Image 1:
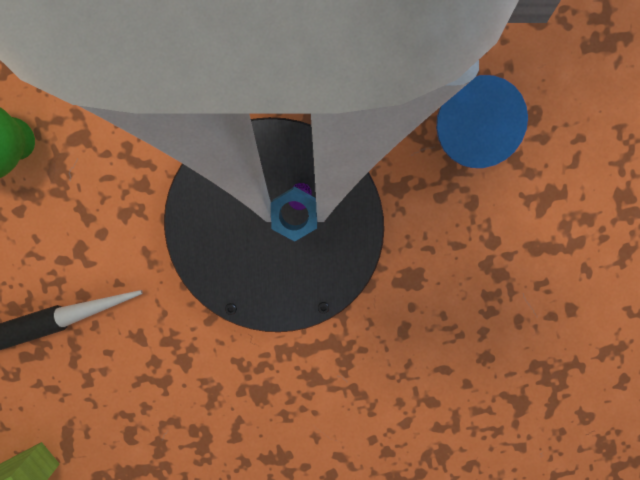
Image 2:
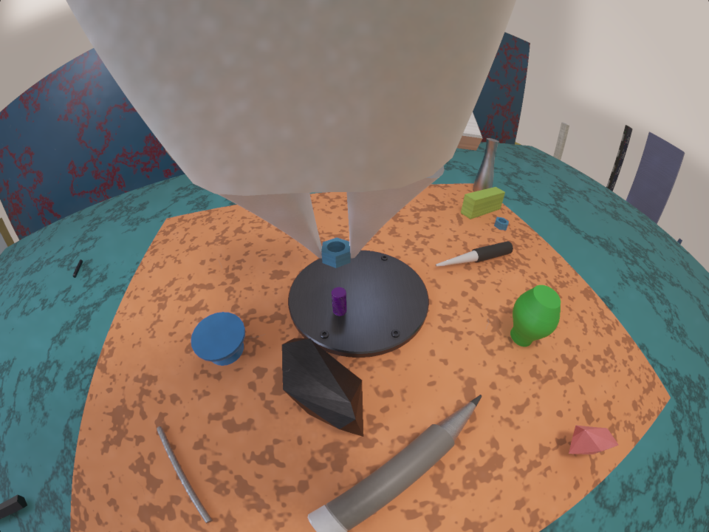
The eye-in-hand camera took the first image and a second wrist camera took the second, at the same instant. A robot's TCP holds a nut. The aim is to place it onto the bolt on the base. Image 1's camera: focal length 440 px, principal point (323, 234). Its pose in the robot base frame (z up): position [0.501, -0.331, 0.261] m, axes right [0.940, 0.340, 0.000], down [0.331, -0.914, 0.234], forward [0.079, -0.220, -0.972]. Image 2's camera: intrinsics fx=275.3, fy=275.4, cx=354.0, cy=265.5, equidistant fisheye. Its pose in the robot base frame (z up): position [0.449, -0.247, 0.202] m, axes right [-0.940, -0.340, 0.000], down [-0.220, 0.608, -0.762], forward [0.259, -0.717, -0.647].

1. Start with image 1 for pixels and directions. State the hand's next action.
It's lined up and straight, so slide it straight on.
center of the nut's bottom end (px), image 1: (295, 211)
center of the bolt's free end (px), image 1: (299, 199)
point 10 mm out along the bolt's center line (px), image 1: (297, 203)
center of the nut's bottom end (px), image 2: (336, 258)
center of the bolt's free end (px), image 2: (338, 292)
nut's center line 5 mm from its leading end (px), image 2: (336, 251)
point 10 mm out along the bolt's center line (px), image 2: (338, 280)
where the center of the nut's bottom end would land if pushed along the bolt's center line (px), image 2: (338, 291)
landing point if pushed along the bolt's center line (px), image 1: (299, 199)
